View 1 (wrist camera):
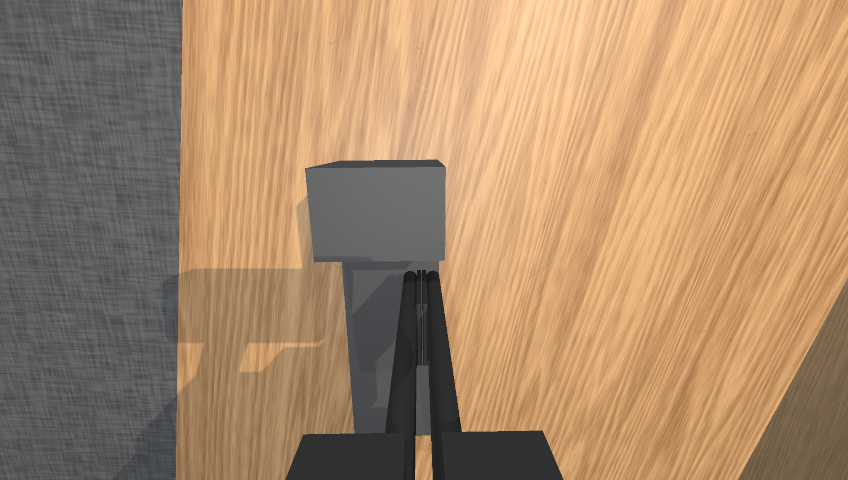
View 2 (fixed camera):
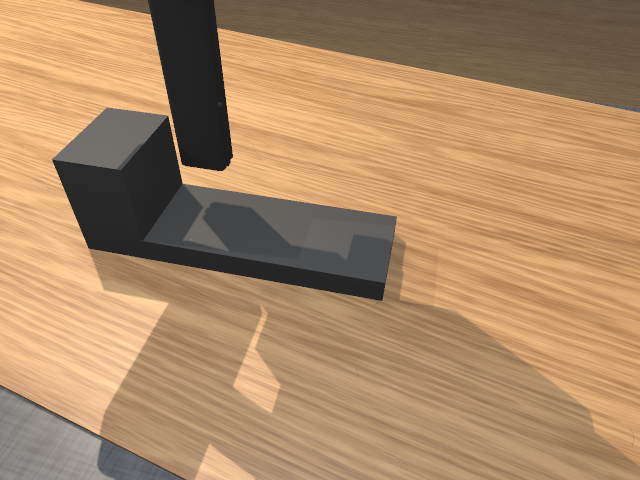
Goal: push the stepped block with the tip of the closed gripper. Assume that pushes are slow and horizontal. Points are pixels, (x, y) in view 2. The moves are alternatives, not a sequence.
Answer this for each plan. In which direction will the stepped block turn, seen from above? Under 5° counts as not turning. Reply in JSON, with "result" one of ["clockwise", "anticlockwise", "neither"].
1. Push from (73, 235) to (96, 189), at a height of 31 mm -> {"result": "clockwise"}
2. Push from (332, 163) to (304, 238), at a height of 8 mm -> {"result": "clockwise"}
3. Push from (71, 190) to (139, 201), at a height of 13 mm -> {"result": "neither"}
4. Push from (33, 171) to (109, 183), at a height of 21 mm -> {"result": "neither"}
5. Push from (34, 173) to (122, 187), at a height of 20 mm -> {"result": "neither"}
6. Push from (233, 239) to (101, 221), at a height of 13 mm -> {"result": "clockwise"}
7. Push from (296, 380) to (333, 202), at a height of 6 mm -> {"result": "anticlockwise"}
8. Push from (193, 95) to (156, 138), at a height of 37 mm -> {"result": "anticlockwise"}
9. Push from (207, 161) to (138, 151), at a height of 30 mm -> {"result": "anticlockwise"}
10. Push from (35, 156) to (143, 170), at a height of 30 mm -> {"result": "neither"}
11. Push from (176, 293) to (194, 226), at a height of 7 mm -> {"result": "neither"}
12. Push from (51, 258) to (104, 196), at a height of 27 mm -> {"result": "clockwise"}
